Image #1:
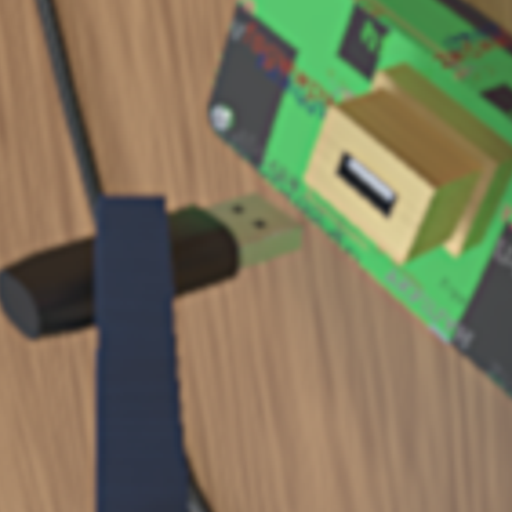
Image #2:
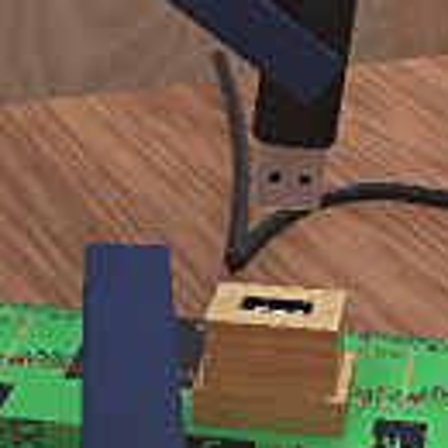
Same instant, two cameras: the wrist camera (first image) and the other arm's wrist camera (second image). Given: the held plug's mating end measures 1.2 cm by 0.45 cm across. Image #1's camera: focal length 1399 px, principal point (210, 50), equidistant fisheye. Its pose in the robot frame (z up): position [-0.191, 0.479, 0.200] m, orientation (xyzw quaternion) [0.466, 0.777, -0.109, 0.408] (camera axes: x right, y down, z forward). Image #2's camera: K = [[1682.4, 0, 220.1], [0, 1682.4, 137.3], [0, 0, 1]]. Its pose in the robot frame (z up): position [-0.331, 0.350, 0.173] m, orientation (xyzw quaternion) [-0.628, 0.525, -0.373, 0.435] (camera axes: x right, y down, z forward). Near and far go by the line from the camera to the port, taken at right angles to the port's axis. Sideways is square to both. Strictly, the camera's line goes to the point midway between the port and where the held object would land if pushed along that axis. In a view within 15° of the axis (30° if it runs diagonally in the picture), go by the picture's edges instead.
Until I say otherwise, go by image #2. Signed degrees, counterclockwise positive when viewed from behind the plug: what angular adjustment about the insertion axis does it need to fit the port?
-15.1
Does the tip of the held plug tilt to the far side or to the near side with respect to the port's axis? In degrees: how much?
near side, 2.0°
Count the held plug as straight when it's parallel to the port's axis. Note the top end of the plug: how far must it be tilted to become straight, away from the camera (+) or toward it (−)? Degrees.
-2.0°
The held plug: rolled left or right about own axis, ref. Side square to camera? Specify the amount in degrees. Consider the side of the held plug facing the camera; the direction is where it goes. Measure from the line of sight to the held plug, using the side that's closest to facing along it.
right, 10.4°
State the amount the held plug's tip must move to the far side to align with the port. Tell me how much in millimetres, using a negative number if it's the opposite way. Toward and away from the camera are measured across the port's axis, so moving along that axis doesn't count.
-0.5
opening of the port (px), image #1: (366, 184)
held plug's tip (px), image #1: (277, 219)
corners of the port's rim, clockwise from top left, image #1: (344, 150), (397, 196), (388, 219), (335, 174)
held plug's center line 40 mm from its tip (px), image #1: (48, 294)
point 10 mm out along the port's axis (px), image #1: (323, 202)
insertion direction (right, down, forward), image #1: [0.74, -0.21, 0.64]
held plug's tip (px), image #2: (283, 204)
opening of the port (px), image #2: (276, 305)
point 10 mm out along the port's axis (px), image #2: (278, 254)
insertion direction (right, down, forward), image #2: [-0.01, 0.94, 0.34]
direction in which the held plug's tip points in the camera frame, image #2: [-0.12, 0.94, 0.31]
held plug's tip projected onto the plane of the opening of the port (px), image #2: (280, 304)
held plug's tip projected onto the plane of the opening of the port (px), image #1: (362, 185)
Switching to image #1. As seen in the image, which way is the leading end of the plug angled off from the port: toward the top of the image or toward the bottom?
bottom
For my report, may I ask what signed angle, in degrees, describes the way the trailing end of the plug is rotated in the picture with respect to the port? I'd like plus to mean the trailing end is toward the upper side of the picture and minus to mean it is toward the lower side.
+3.2°
